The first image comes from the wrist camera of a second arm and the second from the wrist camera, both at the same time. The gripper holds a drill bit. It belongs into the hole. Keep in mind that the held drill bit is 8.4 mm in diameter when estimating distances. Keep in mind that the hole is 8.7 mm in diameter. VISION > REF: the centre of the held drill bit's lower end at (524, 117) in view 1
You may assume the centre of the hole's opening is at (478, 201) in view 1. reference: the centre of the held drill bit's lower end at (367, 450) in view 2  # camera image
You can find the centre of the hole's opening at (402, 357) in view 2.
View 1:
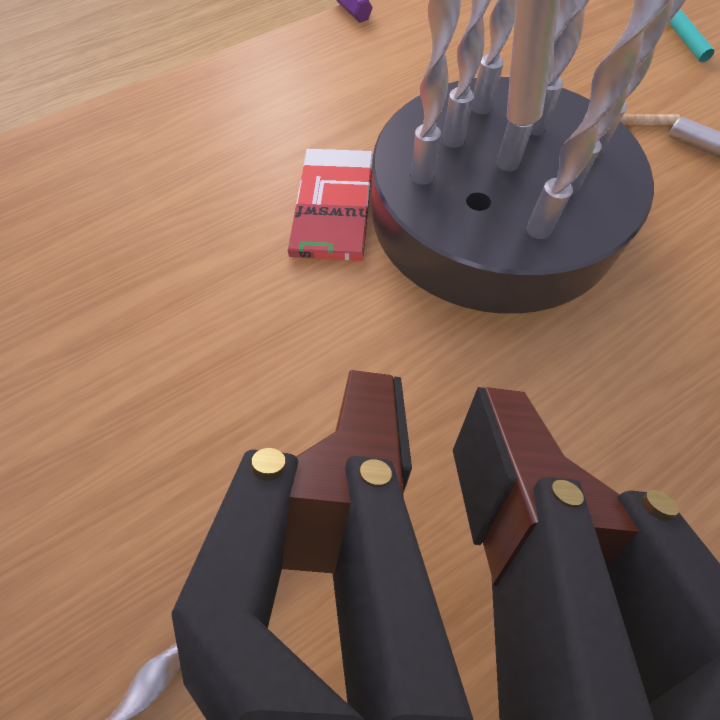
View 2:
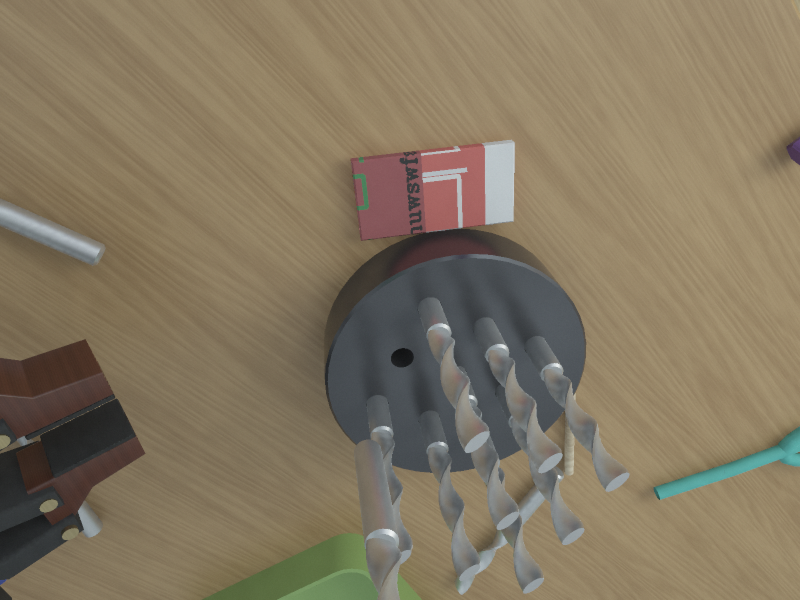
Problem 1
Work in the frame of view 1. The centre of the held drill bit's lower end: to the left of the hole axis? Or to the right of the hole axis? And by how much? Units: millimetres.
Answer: Right, 5.4 mm
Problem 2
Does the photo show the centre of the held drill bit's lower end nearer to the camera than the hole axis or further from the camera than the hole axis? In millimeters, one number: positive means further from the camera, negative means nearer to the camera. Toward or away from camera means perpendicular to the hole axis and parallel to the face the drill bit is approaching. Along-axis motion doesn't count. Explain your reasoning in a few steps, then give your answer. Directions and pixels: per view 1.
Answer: View 1: leading end at (524, 117), hole at (478, 201)
View 2: leading end at (367, 450), hole at (402, 357)
Let g be the gap along the axis, d the offset away from view 1's camera, and s the offset to the right in view 1
s ≈ 5.4 mm
In view 1 it looks 21.0 mm out along the axis: 0.73 g + 0.69 d - 0.01 s = 21.0
In view 2 it looks -16.8 mm across the axis (right is positive): 0.93 d - 0.36 s = -16.8
Solving: g = 43.9 mm, d = -16.0 mm
=> -16.0
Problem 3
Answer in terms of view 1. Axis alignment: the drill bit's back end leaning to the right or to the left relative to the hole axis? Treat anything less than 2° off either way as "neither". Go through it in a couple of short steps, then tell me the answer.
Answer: Leading end at (524, 117)
20 mm back along its center line: (535, 27)
If it were straight, that would be at (553, 27)
The difference has a component of 18.3 px to the left
At about 4.96 px/mm, that's 18.3 / 4.96 = 3.7 mm
Its back end leans asin(3.7 / 20) = 11° that way, so its leading end points to the right
=> Left
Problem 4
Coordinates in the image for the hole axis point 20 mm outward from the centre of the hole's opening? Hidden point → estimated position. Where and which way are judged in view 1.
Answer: (492, 152)
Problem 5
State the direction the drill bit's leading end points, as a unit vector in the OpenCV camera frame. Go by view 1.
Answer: [0.20, 0.47, 0.86]
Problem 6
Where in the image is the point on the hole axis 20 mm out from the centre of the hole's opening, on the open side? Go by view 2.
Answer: (410, 391)
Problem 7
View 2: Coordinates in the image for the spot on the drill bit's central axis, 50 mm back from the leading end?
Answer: (386, 571)
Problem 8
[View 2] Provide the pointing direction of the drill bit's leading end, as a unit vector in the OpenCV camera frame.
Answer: [-0.14, -0.31, 0.94]
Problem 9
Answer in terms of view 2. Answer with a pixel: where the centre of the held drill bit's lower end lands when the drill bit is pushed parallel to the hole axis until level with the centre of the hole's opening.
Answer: (357, 366)
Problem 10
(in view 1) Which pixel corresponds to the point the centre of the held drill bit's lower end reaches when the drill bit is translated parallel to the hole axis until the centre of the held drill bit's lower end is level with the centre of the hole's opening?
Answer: (483, 239)
